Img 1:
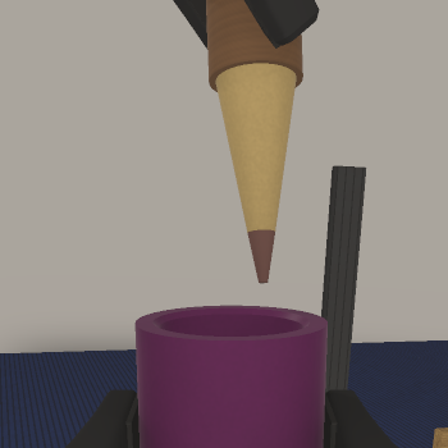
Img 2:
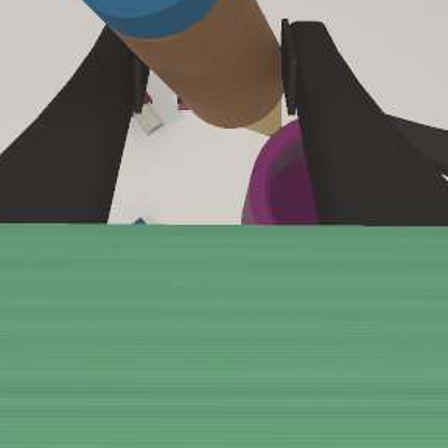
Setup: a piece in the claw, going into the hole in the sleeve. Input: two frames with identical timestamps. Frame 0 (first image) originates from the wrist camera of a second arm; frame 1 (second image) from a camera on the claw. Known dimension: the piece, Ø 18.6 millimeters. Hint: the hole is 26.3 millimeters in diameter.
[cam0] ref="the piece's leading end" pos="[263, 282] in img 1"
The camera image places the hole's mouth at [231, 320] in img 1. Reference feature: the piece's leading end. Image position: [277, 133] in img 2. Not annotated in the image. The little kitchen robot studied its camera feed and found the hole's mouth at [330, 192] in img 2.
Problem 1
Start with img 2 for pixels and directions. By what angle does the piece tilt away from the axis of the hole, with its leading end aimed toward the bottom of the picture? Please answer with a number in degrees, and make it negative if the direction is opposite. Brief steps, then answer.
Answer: Leading end at [277, 133]
50 mm back along its center line: [219, 55]
If it were straight, that would be at [297, 71]
The difference has a component of 17.9 px toward the top of the picture
At about 6.08 px/mm, that's 17.9 / 6.08 = 2.9 mm
Its rear end leans asin(2.9 / 50) = 3° that way, so its leading end points toward the bottom of the picture
=> 3
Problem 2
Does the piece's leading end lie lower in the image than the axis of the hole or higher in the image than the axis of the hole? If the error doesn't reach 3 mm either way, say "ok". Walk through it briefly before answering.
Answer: Leading end at [277, 133], hole at [330, 192]
Gap along the axis ≈ 4.9 mm
Pushed straight in, it lands at [275, 138]
Its miss has a component of 53.7 px toward the top of the picture
Scale that way ≈ 4.67 px/mm
Offset = 53.7 / 4.67 = 11.5 mm
=> higher
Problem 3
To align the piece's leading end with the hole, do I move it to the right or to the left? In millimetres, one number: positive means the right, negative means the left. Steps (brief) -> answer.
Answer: Leading end at [277, 133], hole at [330, 192]
Gap along the axis ≈ 4.9 mm
Pushed straight in, it lands at [275, 138]
Its miss has a component of 53.9 px to the left
Scale that way ≈ 4.66 px/mm
Offset = 53.9 / 4.66 = 11.6 mm
=> 11.6
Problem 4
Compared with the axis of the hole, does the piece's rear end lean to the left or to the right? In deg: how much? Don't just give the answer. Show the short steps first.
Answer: Leading end at [277, 133]
50 mm back along its center line: [219, 55]
If it were straight, that would be at [297, 71]
The difference has a component of 77.6 px to the left
At about 6.32 px/mm, that's 77.6 / 6.32 = 12.3 mm
Its rear end leans asin(12.3 / 50) = 14° that way, so its leading end points to the right
=> left, 14 degrees
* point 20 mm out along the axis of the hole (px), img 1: [231, 206]
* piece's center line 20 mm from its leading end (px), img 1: [259, 181]
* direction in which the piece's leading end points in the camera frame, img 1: [0.04, 1.00, 0.03]
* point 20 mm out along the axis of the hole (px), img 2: [343, 178]
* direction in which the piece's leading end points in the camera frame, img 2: [0.23, 0.38, 0.90]
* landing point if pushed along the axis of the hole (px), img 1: [262, 307]
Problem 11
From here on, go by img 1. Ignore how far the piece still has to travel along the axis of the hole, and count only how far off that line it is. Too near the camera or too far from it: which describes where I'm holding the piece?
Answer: Too far from it.
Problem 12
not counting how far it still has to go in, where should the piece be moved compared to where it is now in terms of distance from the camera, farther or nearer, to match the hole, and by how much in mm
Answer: nearer, 15.2 mm
